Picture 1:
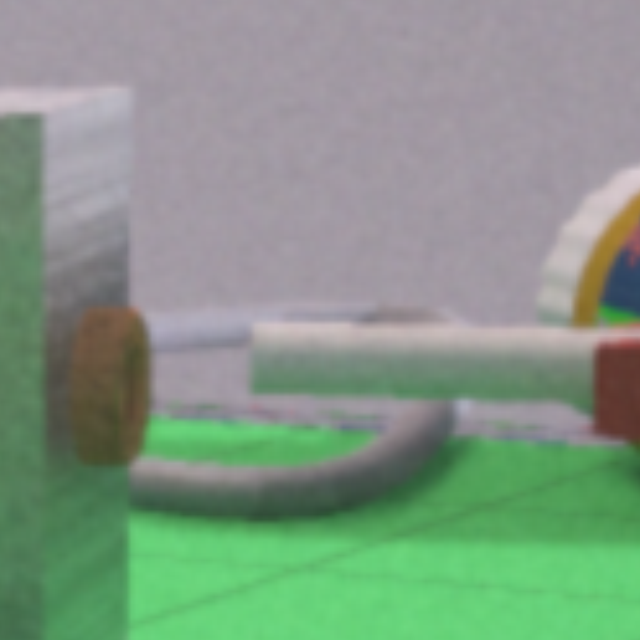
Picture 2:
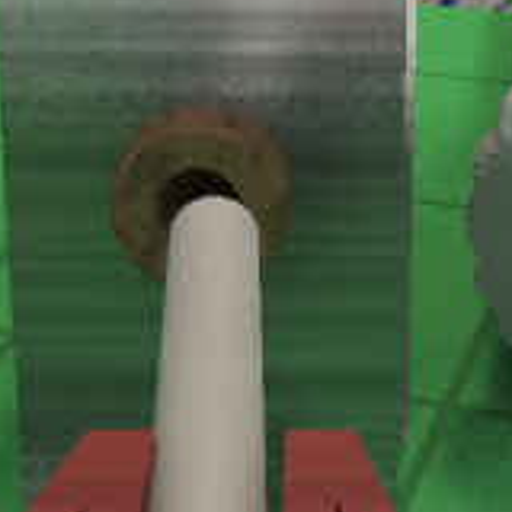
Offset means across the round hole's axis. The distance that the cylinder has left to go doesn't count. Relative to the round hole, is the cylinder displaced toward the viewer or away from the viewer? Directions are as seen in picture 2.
Toward the viewer
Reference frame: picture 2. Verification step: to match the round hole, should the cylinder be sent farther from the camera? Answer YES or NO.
YES
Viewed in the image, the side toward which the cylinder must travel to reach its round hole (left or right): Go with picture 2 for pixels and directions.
Left
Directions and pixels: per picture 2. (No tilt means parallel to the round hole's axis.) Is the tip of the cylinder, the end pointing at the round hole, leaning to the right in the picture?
No
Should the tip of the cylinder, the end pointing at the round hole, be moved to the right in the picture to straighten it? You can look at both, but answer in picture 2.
Yes
